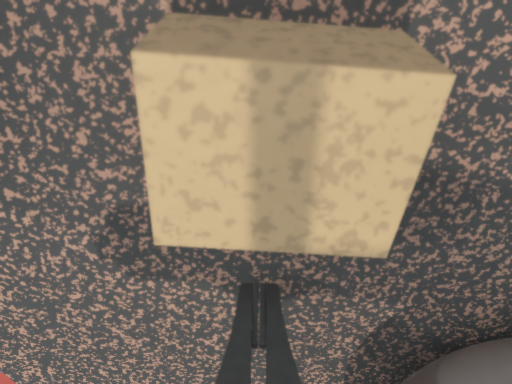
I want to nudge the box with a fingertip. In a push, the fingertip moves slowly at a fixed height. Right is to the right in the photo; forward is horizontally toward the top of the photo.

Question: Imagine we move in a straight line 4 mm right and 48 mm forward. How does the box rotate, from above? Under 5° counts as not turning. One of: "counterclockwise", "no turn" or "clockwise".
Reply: no turn

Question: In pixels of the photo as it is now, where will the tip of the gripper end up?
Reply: (272, 176)
